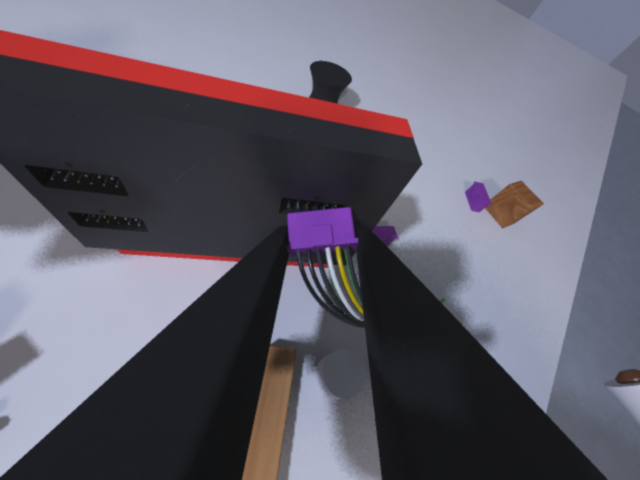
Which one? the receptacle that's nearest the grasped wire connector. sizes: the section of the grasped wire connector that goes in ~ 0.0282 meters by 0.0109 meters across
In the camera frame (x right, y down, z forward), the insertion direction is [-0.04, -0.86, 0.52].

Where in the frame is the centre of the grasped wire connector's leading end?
[319, 215]
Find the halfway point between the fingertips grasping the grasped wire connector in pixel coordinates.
[322, 234]
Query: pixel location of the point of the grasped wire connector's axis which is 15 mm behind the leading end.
[322, 246]
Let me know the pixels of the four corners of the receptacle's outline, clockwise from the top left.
[281, 197], [346, 205], [338, 220], [278, 213]
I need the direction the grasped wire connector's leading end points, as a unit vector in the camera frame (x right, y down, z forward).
[-0.09, -0.93, 0.35]
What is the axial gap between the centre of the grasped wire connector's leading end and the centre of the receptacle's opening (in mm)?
1.6 mm
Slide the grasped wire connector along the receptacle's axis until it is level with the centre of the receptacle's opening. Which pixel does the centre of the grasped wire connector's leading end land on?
[319, 212]
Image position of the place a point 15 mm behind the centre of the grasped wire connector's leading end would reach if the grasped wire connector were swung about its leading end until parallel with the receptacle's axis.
[321, 243]
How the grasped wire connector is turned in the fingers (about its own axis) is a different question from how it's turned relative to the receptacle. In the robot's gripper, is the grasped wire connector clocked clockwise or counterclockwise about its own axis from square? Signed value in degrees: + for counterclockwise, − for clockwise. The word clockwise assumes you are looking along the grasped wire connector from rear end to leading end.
-1
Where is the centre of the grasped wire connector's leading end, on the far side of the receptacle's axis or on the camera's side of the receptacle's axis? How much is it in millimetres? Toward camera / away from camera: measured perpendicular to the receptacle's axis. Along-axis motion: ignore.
Far side, 2.5 mm
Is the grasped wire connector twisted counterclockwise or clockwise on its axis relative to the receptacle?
Counterclockwise
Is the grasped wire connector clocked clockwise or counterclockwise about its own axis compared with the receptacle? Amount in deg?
Counterclockwise, 17 degrees
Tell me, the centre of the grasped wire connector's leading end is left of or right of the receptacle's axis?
Right
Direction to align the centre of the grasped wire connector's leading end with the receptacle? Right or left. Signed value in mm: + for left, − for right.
3.1
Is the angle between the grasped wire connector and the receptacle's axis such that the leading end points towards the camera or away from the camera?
Towards
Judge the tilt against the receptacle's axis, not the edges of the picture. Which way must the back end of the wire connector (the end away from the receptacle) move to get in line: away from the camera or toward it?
Toward it
